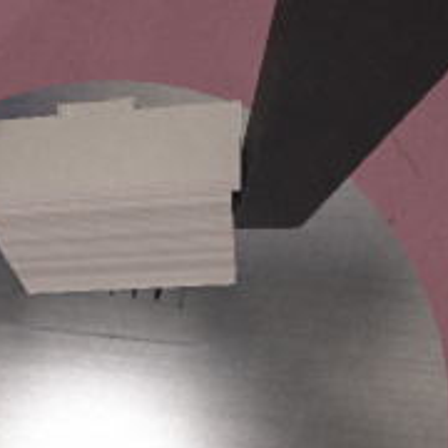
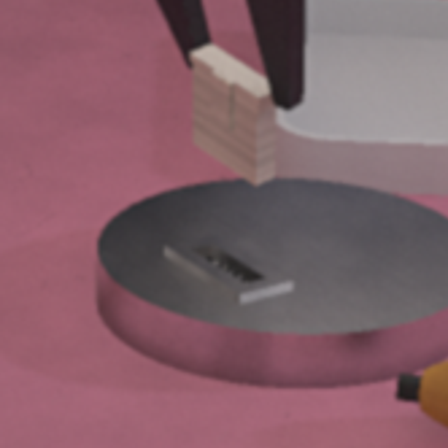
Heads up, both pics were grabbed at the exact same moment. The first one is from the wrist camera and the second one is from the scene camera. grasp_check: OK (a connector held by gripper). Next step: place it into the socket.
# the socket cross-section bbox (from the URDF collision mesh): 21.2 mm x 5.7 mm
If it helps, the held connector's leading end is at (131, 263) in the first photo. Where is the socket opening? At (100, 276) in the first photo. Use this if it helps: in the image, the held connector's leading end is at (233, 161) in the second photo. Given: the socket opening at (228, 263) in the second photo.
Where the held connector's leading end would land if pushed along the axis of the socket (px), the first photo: (126, 303)

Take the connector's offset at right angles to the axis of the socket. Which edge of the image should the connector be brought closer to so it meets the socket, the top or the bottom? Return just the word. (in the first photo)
top

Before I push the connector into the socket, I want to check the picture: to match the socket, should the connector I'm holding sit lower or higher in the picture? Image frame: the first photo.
higher

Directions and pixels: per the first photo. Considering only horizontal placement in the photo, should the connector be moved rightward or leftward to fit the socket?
It should be moved leftward.

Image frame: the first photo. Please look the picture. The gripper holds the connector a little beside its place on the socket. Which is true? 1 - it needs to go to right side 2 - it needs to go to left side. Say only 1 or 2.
2
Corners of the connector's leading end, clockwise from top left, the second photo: (193, 144), (212, 135), (275, 177), (255, 186)

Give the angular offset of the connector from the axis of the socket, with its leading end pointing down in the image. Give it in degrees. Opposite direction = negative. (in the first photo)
9
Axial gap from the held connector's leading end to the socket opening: 22.5 mm
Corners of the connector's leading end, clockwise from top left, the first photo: (30, 242), (236, 230), (235, 285), (29, 294)
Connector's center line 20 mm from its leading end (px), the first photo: (100, 170)
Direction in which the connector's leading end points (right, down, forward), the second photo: [-0.10, 0.80, 0.60]

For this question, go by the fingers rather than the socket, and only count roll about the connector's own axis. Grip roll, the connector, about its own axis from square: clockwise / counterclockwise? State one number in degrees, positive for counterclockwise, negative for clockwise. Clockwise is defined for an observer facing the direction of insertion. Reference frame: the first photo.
-1

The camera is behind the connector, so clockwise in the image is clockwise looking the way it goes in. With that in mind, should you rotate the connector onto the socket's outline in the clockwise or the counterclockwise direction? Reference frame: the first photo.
Rotate it in the clockwise direction.
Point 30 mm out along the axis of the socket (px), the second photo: (233, 137)
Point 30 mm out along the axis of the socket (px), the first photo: (97, 208)
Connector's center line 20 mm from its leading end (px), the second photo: (234, 83)
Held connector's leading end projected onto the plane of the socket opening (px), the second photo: (230, 254)

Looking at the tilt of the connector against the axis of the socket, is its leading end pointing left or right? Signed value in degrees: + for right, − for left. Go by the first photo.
8

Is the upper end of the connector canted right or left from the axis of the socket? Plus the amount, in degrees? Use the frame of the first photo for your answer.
Left, 8 degrees
